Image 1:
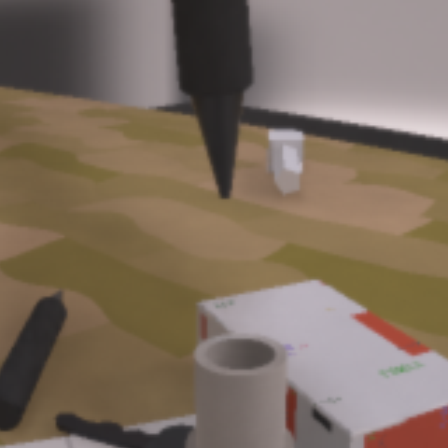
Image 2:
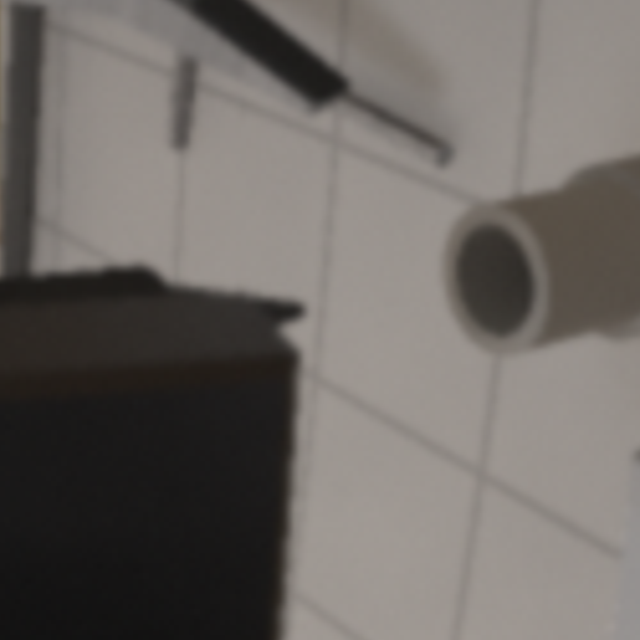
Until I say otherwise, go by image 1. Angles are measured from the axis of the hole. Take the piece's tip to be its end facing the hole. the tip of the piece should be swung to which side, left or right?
left
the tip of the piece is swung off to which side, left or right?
right
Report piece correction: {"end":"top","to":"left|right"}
{"end":"top","to":"right"}
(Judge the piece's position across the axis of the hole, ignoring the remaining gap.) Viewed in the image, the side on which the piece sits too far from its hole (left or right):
Left
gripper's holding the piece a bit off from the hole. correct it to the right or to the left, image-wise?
to the right
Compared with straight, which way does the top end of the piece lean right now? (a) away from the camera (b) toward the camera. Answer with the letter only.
b
